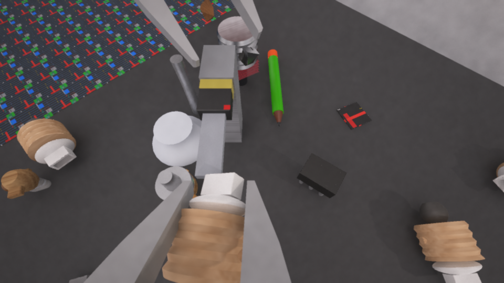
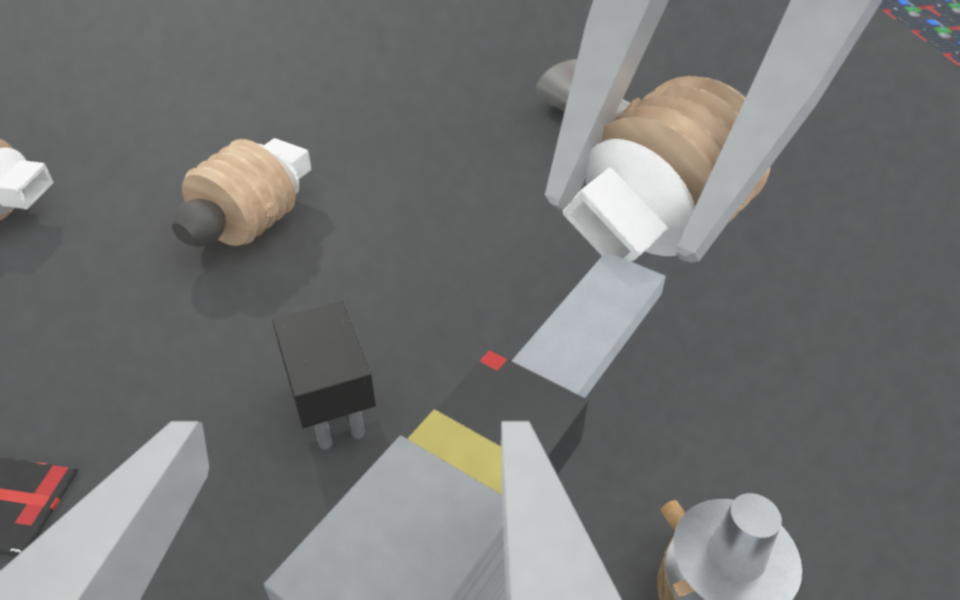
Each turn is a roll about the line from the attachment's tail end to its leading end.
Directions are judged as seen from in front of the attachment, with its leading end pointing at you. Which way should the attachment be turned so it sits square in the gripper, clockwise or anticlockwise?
anticlockwise
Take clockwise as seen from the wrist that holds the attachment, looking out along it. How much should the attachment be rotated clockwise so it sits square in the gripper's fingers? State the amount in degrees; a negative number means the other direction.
28
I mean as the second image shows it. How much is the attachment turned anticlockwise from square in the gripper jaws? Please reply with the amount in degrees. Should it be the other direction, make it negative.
-28
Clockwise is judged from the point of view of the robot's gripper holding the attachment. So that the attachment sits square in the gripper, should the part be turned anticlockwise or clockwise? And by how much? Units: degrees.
clockwise, 28°
